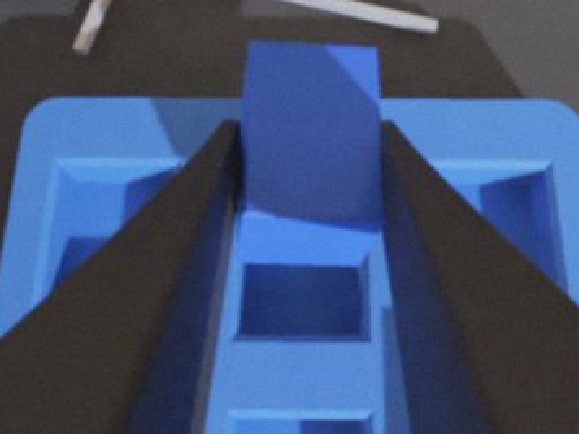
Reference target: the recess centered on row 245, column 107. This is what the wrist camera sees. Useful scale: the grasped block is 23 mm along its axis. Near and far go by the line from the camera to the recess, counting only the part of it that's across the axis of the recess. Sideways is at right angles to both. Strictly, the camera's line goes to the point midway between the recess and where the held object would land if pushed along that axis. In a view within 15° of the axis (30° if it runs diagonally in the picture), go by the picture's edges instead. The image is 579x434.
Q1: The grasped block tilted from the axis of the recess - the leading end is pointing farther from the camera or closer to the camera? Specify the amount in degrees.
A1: closer, 1.5°

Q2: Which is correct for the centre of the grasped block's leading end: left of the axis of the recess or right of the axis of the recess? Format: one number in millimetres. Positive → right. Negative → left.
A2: 33.4

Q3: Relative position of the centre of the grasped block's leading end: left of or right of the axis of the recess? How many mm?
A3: right, 33.4 mm

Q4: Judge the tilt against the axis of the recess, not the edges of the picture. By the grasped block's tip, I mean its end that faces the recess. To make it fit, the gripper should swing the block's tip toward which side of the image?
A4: Right

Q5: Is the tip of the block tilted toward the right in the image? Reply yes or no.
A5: no

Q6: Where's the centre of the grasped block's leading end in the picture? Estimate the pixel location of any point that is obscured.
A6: [297, 182]

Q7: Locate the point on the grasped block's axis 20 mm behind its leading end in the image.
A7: [312, 132]

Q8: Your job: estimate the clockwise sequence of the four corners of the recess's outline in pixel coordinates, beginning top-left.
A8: [58, 164], [174, 164], [160, 333], [33, 333]

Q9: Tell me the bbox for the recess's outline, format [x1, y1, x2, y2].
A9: [33, 164, 174, 333]

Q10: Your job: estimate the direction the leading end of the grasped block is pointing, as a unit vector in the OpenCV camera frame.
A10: [-0.12, 0.50, 0.86]

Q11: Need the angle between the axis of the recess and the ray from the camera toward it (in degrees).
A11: 18.2°

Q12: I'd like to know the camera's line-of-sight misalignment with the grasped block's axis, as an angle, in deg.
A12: 22.4°

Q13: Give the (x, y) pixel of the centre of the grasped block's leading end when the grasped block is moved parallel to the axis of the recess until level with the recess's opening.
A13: [298, 197]

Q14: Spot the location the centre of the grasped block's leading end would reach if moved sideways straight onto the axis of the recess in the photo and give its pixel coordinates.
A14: [93, 233]

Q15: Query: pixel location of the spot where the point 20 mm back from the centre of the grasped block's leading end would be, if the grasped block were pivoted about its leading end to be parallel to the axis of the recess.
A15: [295, 144]
